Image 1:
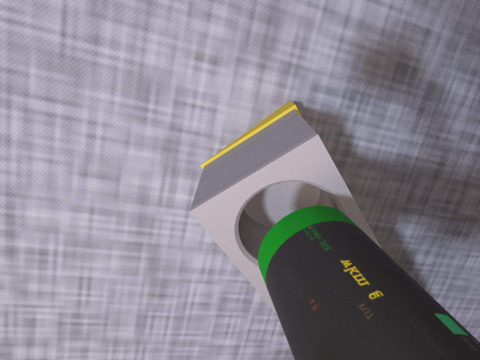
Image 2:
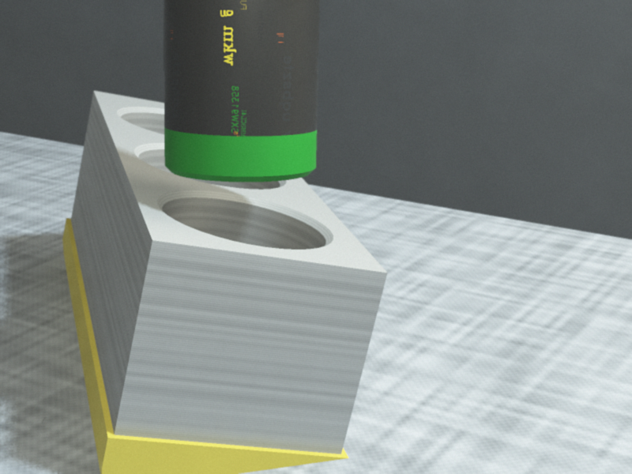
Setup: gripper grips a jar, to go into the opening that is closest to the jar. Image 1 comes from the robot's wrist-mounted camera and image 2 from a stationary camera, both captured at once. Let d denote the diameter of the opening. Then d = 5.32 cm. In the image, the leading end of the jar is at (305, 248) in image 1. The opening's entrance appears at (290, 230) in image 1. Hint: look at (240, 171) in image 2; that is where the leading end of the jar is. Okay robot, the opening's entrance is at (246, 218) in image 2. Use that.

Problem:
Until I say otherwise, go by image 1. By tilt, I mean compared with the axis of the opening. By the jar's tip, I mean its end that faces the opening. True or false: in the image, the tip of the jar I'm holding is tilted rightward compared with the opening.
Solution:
False

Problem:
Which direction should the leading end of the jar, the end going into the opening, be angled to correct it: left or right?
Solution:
right

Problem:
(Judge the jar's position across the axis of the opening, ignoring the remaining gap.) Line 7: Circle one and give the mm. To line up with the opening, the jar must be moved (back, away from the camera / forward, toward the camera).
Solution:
Forward, toward the camera, 1.9 mm

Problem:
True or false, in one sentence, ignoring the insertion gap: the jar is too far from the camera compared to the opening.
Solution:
True, it is too far from the camera.

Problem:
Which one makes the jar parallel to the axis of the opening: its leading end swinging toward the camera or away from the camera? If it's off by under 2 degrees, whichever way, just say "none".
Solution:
away

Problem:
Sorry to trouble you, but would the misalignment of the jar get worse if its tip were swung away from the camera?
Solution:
No
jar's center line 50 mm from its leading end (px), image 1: (373, 350)
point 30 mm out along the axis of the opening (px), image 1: (301, 272)
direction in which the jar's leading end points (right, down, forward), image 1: [-0.21, -0.41, 0.89]
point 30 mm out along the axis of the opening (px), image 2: (265, 127)
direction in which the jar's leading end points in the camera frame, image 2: [-0.02, 0.98, 0.20]
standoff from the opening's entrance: 14.1 mm
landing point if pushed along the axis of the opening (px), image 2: (231, 213)
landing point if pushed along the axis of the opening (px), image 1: (300, 230)
